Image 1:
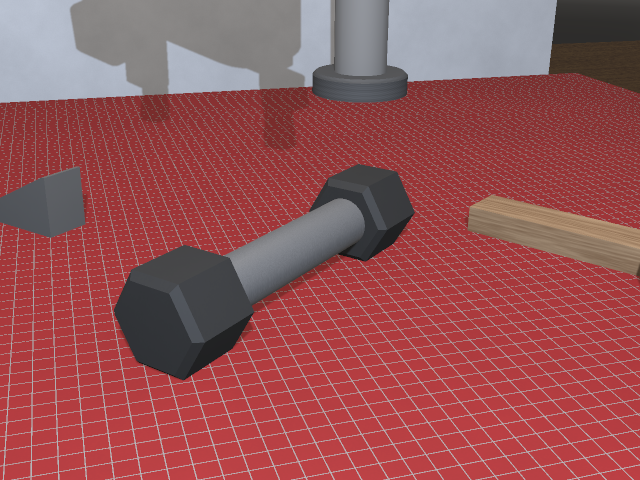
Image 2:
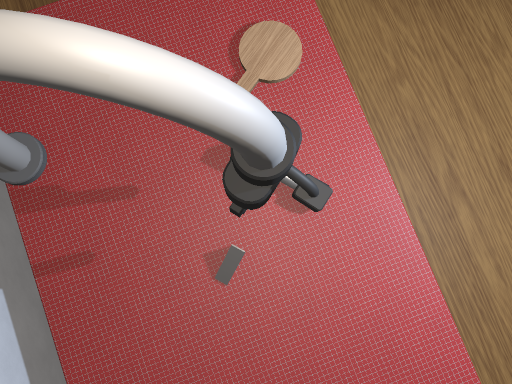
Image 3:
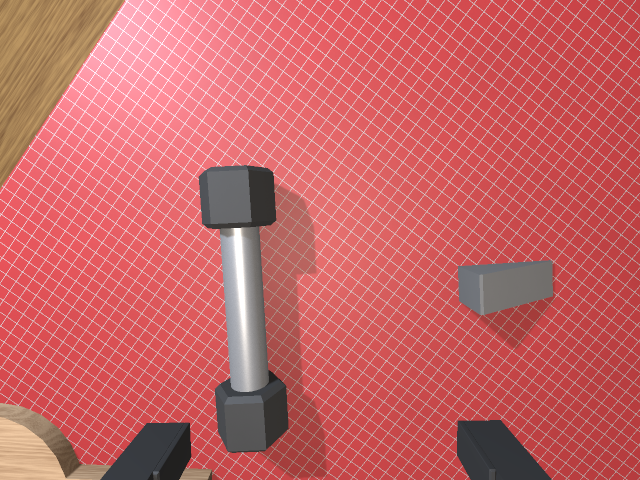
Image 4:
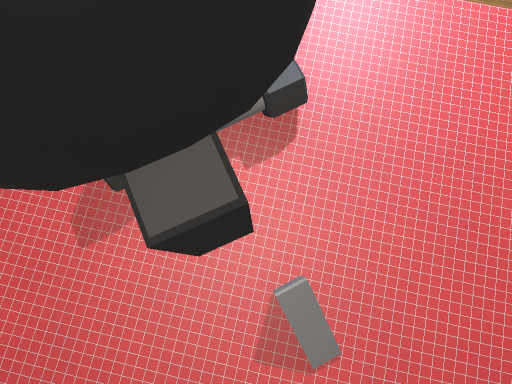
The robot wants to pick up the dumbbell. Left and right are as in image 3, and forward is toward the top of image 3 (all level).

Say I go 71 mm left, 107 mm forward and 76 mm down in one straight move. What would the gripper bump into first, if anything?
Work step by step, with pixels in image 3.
Path of the gripper's tip: [323, 438] to [180, 134]
Height above the table: 137 mm to 61 mm
Nothing is in the way.
Answer: Nothing
